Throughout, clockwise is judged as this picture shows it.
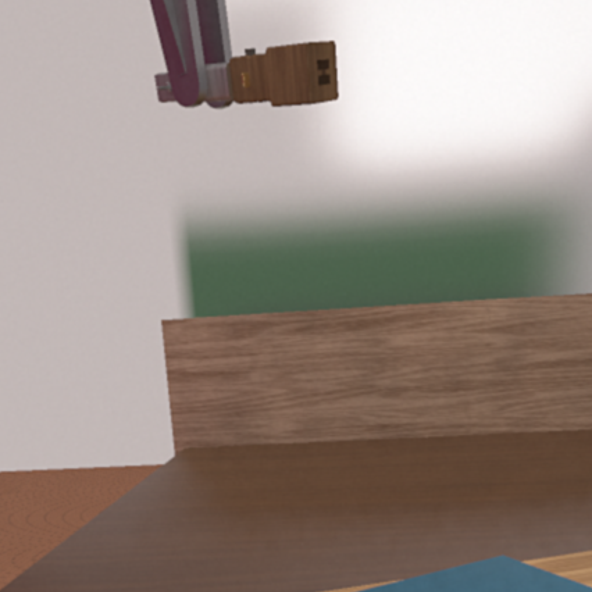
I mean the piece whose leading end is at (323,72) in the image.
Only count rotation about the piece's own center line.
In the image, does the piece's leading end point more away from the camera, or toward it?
toward
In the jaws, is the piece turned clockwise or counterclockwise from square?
counterclockwise
